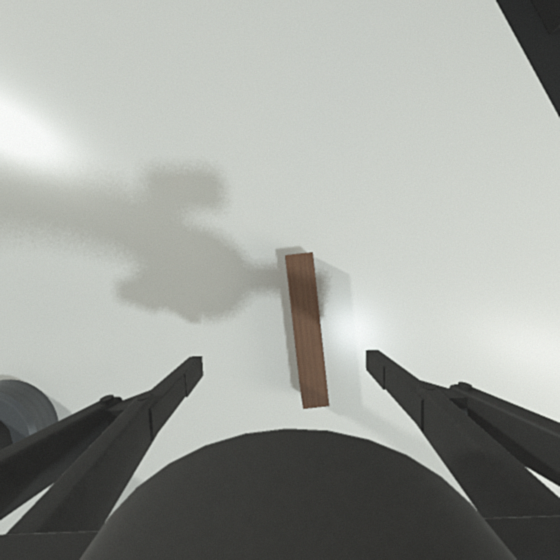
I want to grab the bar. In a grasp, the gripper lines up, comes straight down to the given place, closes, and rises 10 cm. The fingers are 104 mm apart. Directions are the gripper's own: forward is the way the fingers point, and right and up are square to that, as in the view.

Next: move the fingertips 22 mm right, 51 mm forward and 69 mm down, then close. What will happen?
The fingers miss it, and close on air.

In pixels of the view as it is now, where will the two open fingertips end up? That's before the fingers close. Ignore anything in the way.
(253, 413) and (368, 409)
